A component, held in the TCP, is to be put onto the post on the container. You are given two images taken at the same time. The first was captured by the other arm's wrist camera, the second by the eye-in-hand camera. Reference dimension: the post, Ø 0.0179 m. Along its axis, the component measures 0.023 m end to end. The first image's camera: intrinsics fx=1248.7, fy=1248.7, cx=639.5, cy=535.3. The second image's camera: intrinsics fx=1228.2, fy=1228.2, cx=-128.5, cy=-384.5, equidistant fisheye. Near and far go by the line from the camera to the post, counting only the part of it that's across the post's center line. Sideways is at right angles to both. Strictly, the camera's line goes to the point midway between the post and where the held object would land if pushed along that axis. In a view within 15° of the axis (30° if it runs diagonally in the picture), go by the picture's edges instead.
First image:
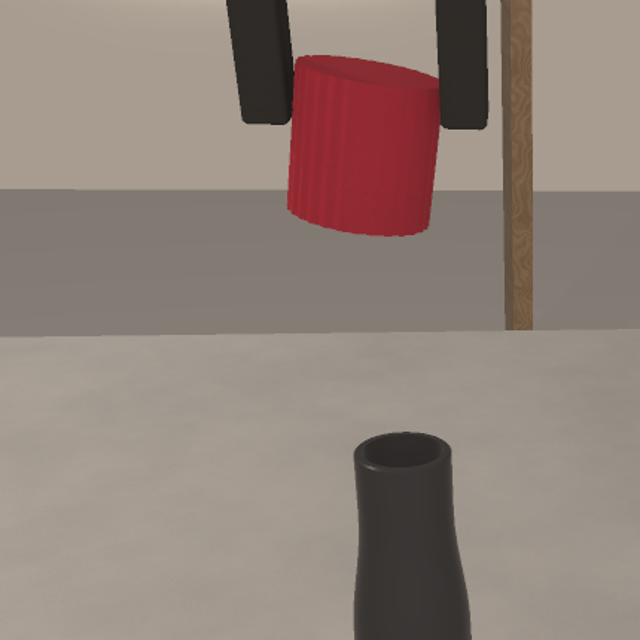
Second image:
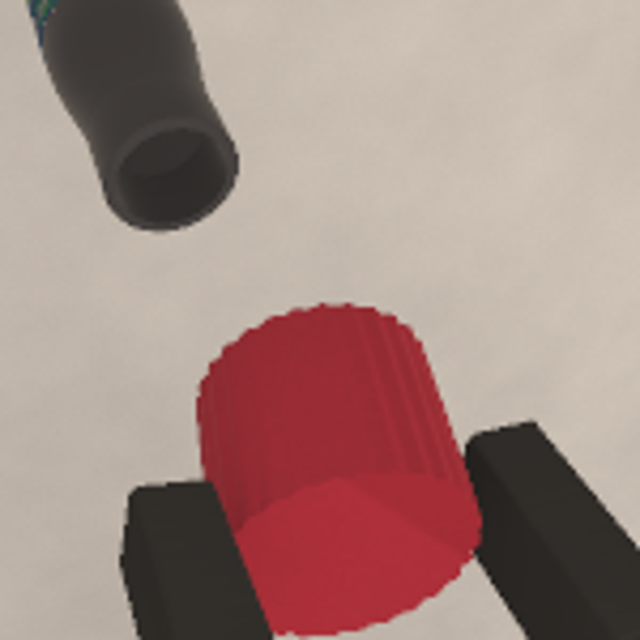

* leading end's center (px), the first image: (358, 215)
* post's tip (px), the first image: (402, 450)
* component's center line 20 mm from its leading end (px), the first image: (369, 92)
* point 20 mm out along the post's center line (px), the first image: (396, 347)
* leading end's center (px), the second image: (312, 391)
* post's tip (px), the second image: (172, 177)
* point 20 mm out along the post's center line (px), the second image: (209, 267)
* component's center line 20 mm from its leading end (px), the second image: (343, 534)
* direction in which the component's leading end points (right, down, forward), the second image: [0.15, -0.11, 0.98]
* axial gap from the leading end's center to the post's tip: 43.3 mm
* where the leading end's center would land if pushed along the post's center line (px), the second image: (210, 174)
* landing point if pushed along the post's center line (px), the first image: (375, 450)
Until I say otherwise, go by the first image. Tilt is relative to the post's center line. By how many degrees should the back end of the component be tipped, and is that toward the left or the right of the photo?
9°, toward the left.
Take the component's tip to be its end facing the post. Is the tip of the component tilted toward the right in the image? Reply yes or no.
no
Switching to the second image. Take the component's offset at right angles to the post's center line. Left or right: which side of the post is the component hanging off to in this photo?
right
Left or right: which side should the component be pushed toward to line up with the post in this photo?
left
